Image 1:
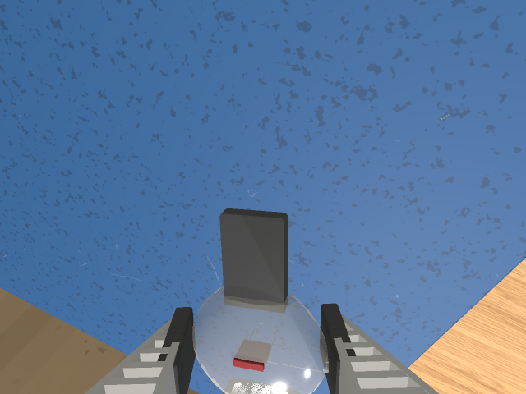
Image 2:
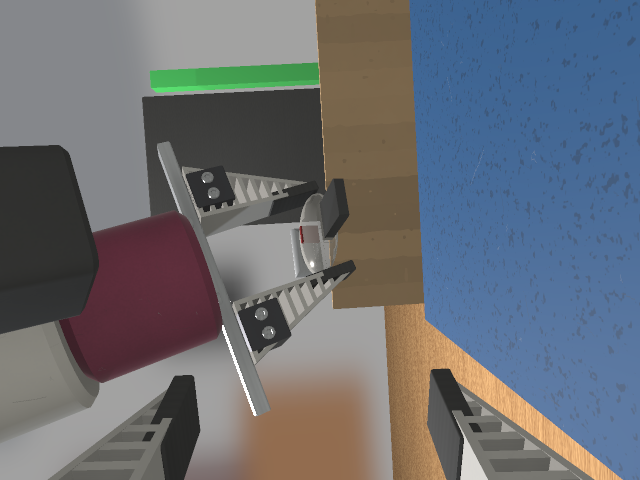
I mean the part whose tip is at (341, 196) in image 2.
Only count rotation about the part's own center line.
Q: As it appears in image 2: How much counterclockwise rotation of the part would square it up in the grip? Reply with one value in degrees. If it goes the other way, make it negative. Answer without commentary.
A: +16.6

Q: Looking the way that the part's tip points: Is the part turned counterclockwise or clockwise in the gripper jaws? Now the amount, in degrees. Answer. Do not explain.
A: counterclockwise, 16.6 degrees

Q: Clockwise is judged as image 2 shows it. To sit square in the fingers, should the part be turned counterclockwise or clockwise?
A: counterclockwise
